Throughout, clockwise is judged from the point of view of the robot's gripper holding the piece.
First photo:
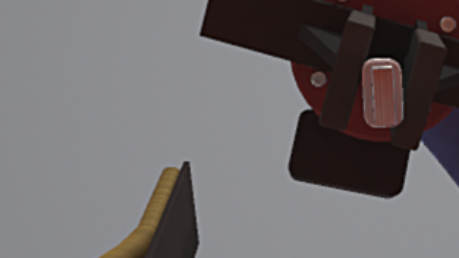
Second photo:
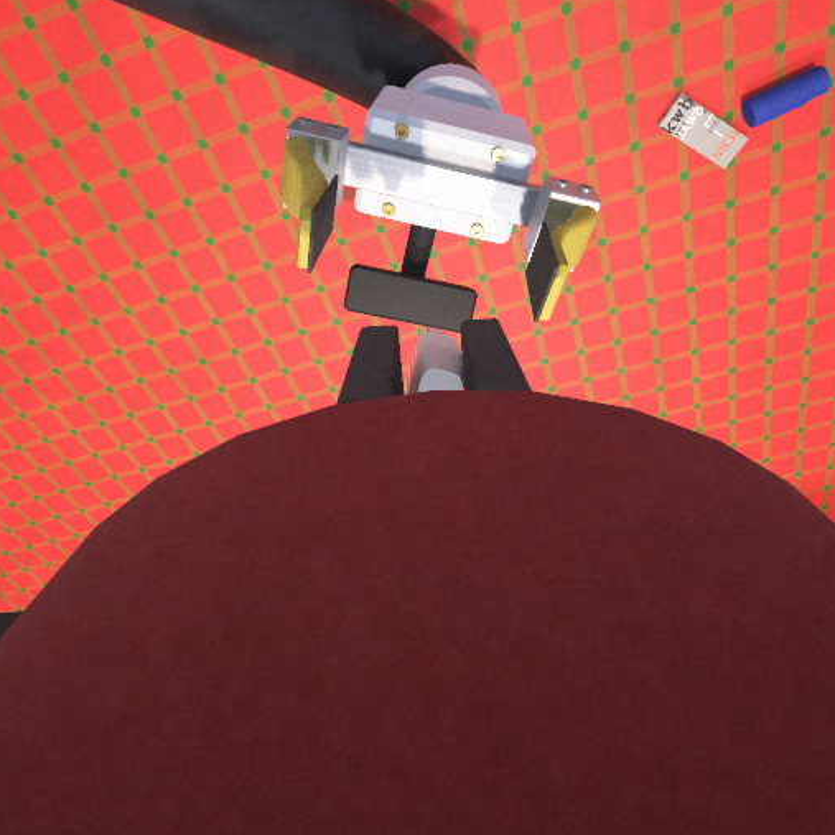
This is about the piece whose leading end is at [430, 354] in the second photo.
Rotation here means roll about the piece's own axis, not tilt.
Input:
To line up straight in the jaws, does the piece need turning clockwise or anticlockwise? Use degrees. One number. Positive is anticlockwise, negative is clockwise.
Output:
19
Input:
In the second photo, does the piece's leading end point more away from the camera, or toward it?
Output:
away
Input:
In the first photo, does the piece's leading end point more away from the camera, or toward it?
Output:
toward
